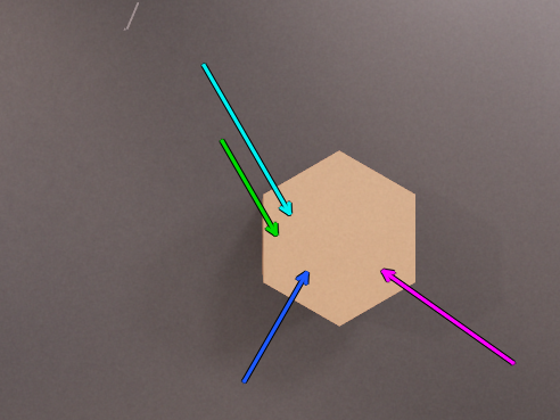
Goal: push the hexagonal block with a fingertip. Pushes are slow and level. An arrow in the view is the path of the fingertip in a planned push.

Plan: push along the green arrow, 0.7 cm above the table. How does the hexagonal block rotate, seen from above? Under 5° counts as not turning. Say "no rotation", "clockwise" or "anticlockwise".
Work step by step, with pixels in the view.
The push goes from (222, 140) to (275, 234).
In the view, it goes mostly down.
The center of mass is at (331, 237).
The push's line passes left of the center of mass.
Pushing down, left of the center of mass, turns it counterclockwise.
Answer: anticlockwise
